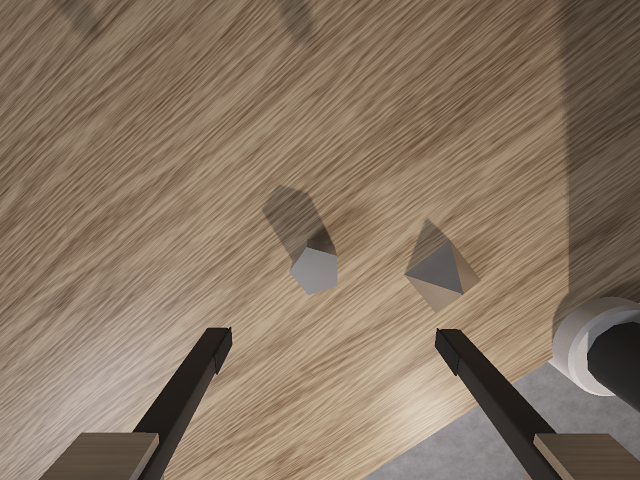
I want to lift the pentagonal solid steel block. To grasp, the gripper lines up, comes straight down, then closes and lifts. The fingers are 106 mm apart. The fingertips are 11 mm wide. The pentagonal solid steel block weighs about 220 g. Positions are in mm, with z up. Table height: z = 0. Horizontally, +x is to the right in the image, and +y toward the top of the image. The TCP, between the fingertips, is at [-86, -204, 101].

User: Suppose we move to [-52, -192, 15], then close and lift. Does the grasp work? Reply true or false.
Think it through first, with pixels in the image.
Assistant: Open fingertips: [304, 262] and [434, 263]
Their height above the table: 15 mm
Way in: a finger hits the pentagonal solid steel block at [289, 272].
Answer: false

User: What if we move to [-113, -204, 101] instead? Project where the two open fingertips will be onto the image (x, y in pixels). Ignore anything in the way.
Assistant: [178, 336] and [383, 337]

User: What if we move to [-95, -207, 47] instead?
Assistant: [241, 296] and [390, 298]

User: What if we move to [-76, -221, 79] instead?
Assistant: [260, 339] and [433, 340]

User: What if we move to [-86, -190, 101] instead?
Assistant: [230, 310] and [437, 311]
